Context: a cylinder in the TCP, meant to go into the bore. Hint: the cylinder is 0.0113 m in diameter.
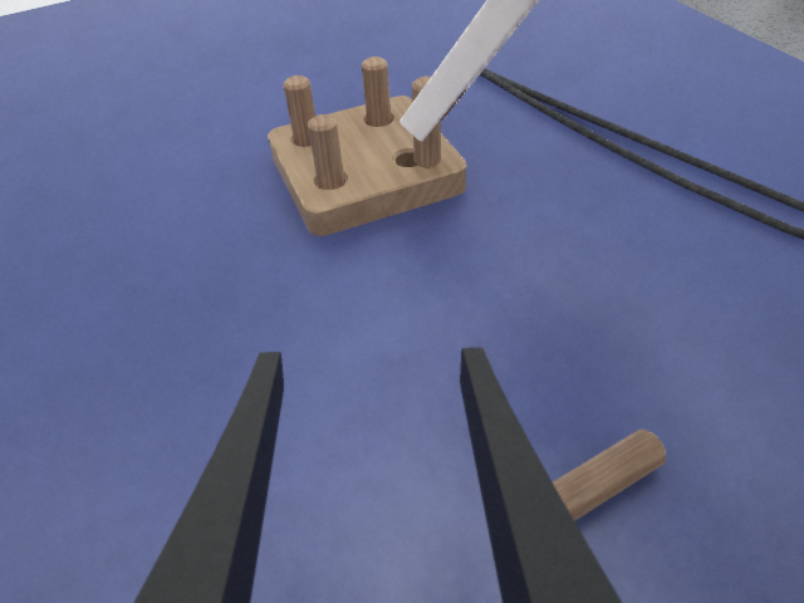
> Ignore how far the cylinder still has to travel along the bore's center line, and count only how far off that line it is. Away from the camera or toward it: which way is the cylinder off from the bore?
toward
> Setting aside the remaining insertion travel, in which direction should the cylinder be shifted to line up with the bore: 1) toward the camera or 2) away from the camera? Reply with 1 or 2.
2
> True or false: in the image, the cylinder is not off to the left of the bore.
True
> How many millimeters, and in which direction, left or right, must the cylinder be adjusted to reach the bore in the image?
8 mm, left
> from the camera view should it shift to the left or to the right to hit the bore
to the left
